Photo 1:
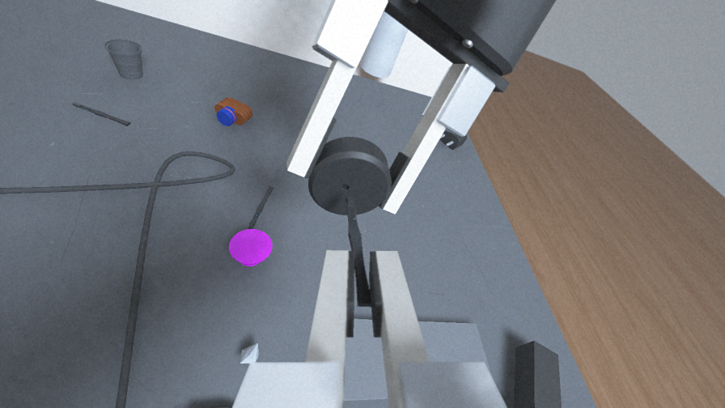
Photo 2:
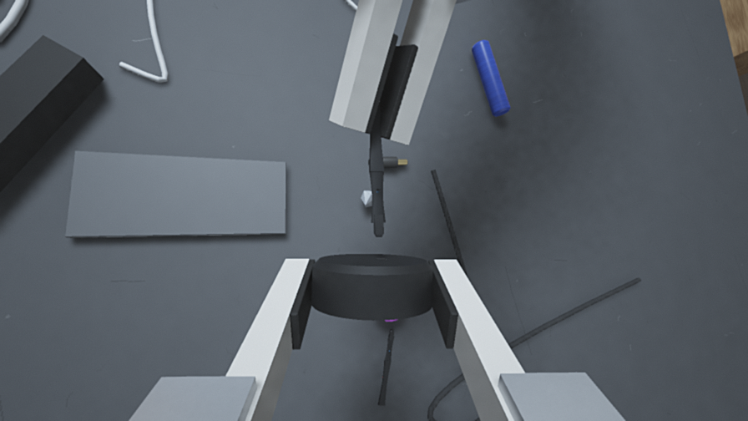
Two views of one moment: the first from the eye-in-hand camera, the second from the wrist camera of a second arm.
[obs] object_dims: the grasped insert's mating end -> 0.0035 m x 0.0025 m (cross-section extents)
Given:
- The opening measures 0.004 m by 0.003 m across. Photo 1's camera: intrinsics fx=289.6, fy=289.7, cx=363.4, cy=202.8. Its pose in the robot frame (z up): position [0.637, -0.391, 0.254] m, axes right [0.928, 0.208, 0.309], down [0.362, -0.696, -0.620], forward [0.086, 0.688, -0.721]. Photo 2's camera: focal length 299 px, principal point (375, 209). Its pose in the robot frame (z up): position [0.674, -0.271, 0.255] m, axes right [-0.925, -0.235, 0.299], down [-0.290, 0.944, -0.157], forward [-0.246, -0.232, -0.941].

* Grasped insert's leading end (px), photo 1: (349, 196)
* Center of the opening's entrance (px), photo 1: (345, 187)
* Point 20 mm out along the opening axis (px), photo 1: (346, 214)
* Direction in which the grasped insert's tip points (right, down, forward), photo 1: [-0.14, -0.69, 0.71]
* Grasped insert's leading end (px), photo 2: (379, 237)
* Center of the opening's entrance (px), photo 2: (381, 259)
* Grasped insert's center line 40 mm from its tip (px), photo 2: (375, 132)
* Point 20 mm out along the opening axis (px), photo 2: (382, 207)
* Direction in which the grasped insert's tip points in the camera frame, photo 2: [0.04, 1.00, -0.02]
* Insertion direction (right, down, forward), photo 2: [-0.02, 1.00, -0.05]
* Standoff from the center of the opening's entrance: 8.4 mm
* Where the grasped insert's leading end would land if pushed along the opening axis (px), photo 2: (378, 259)
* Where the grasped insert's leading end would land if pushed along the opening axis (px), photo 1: (348, 186)

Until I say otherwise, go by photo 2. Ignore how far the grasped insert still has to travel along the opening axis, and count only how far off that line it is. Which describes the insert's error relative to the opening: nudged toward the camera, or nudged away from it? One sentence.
It's nudged toward the camera.

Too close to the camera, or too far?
Too close.

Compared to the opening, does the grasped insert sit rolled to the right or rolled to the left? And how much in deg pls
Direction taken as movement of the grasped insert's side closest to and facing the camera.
Can't tell exactly from this view: somewhere between 9° left and 33° right. I'd look again from closer, or from another side.

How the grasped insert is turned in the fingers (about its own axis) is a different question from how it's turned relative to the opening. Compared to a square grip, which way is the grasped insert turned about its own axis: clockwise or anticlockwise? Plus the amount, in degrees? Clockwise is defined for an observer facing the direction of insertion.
Unclear from this view: somewhere between 52° clockwise and 10° clockwise. I'd look again from closer, or from another side.

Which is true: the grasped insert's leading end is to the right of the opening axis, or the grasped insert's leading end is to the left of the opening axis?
Left

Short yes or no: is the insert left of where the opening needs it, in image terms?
Yes

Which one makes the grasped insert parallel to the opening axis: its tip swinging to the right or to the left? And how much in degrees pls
Left, 3°

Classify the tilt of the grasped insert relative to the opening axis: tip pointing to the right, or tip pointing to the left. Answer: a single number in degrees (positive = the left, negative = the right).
-3

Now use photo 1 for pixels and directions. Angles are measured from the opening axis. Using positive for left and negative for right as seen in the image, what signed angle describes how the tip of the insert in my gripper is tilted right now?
4°

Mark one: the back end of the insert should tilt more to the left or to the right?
left
